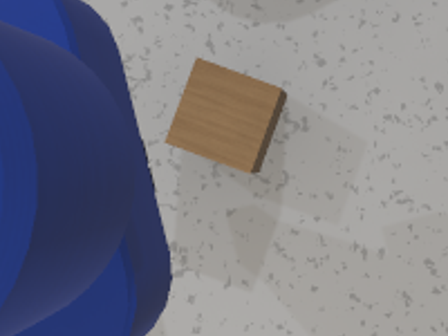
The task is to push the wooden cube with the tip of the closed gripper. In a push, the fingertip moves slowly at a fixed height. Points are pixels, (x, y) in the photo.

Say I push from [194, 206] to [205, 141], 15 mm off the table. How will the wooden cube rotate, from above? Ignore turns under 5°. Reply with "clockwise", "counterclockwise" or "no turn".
clockwise
